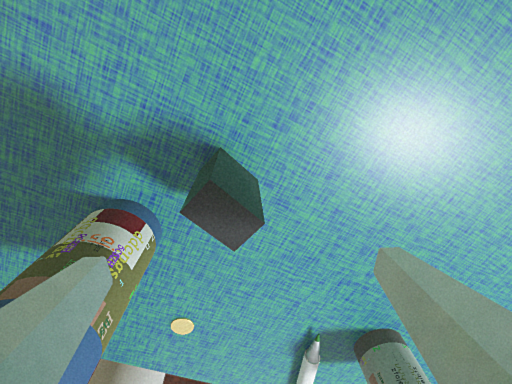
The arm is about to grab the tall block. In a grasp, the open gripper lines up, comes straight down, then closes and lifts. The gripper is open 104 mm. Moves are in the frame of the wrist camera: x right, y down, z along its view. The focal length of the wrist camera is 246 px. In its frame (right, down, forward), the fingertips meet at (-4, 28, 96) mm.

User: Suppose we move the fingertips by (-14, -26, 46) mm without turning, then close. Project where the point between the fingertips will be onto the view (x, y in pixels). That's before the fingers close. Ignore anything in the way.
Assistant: (224, 196)

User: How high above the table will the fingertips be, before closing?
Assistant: 36 mm

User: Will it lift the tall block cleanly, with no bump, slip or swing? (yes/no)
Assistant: yes
